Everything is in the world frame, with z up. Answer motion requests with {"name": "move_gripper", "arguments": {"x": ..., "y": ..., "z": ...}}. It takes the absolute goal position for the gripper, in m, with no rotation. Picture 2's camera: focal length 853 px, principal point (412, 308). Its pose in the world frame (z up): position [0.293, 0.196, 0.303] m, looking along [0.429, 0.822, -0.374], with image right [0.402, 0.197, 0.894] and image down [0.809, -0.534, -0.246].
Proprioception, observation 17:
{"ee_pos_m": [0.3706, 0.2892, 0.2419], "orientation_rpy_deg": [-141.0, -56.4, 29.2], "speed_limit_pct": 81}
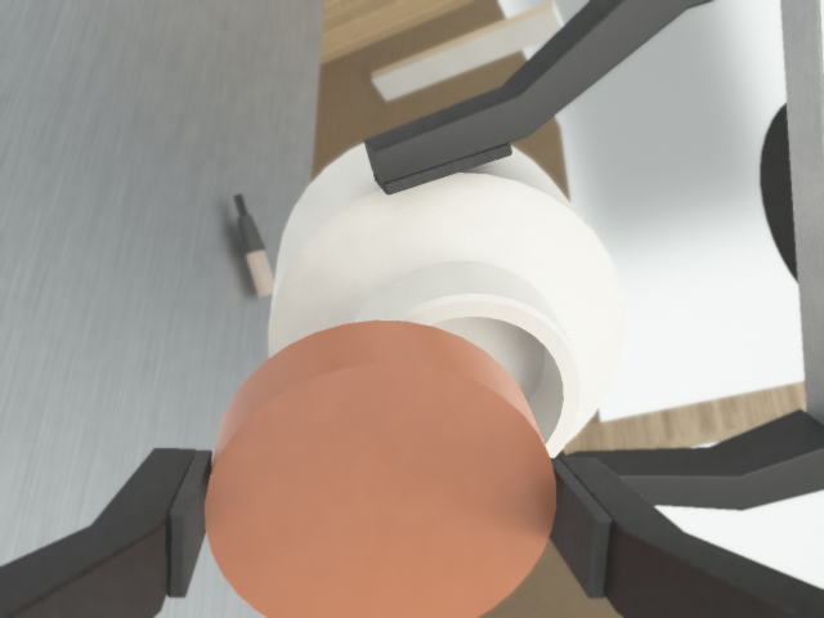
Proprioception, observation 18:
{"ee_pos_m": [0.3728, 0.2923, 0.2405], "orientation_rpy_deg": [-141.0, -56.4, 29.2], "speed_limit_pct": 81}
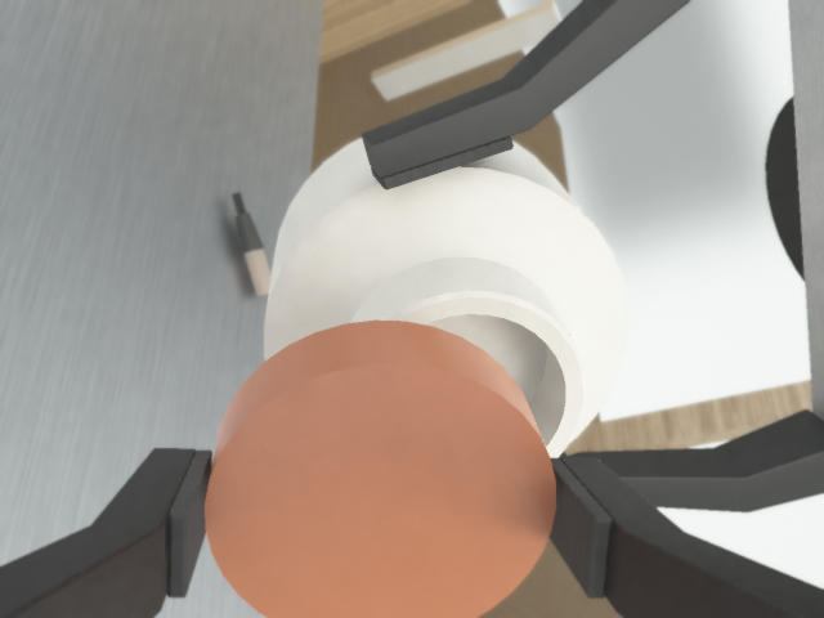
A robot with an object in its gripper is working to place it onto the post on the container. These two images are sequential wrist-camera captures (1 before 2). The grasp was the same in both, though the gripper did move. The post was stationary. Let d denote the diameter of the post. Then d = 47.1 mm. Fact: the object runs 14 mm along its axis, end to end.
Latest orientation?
[-141.0, -56.4, 29.2]
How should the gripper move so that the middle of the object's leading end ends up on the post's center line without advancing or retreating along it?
{"name": "move_gripper", "arguments": {"x": 0.3819, "y": 0.2971, "z": 0.2550}}
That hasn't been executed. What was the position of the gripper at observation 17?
[0.3706, 0.2892, 0.2419]
